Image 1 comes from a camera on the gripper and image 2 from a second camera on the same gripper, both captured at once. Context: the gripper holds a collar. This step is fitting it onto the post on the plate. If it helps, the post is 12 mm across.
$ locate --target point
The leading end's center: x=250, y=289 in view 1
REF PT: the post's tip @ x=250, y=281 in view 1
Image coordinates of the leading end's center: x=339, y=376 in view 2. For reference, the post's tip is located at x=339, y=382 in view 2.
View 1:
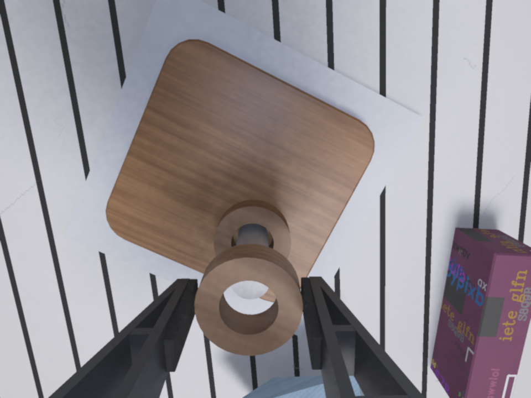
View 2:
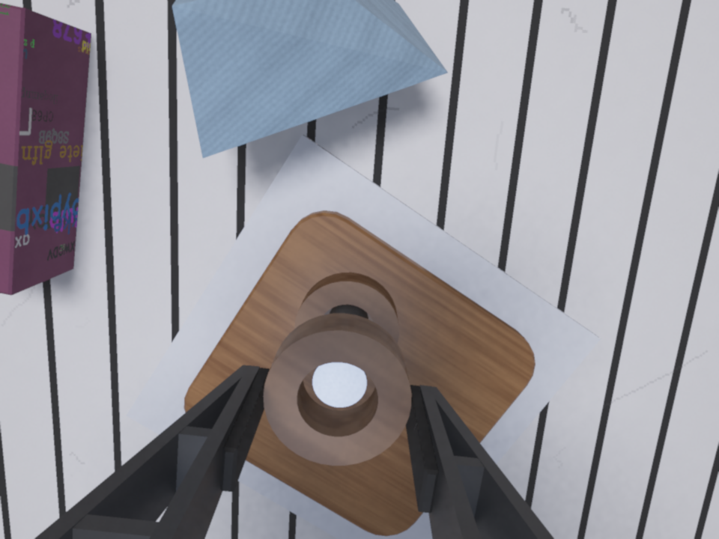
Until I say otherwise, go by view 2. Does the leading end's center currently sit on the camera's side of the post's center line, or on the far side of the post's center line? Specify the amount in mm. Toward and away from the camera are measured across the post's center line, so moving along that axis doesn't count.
Camera's side, 2.1 mm

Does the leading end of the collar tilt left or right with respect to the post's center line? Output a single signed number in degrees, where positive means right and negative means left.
-1

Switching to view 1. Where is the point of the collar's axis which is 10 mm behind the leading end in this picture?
x=248, y=306

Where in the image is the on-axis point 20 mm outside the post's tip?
x=247, y=316

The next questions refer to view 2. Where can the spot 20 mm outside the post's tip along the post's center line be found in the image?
x=332, y=430

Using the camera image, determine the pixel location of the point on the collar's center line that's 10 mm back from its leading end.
x=337, y=398

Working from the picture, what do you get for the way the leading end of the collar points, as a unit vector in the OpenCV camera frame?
[0.00, -0.24, 0.97]

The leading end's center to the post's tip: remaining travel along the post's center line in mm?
1.5 mm

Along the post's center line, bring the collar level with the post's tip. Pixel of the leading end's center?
x=340, y=373

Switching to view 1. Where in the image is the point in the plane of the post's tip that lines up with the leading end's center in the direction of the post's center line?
x=250, y=287
